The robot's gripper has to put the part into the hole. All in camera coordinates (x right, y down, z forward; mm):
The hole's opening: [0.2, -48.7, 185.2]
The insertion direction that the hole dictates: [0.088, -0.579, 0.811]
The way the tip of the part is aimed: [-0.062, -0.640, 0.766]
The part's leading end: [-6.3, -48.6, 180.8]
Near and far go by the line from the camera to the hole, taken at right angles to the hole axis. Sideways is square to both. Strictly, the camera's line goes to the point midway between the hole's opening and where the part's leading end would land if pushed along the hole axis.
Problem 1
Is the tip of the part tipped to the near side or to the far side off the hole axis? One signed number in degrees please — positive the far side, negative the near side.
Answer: -2
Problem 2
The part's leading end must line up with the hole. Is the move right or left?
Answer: right
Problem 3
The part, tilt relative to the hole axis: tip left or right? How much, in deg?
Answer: 9° left
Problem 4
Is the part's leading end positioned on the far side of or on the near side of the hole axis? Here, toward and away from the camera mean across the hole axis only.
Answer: near side
